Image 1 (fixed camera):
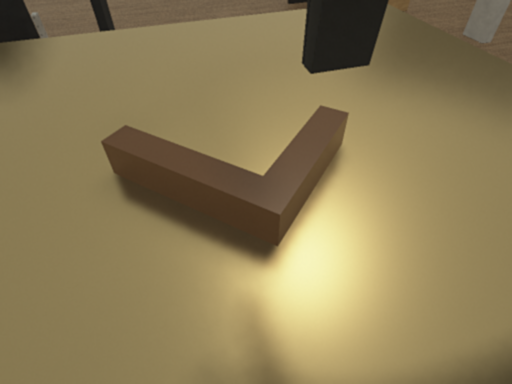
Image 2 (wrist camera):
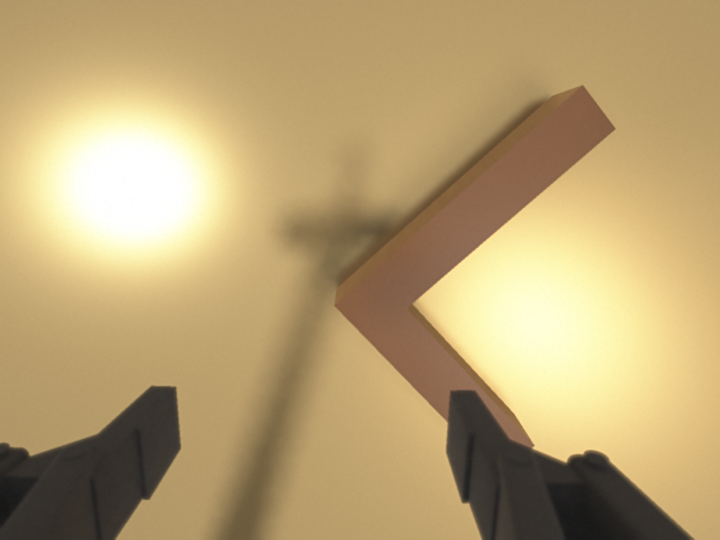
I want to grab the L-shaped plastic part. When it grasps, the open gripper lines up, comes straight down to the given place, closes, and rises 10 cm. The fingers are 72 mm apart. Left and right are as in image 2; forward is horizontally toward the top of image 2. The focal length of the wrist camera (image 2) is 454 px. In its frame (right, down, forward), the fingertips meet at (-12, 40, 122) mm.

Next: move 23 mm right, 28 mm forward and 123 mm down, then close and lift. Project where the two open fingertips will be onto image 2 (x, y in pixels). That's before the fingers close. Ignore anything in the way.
(309, 239) and (447, 242)

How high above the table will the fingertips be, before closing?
20 mm

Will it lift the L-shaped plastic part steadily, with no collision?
No
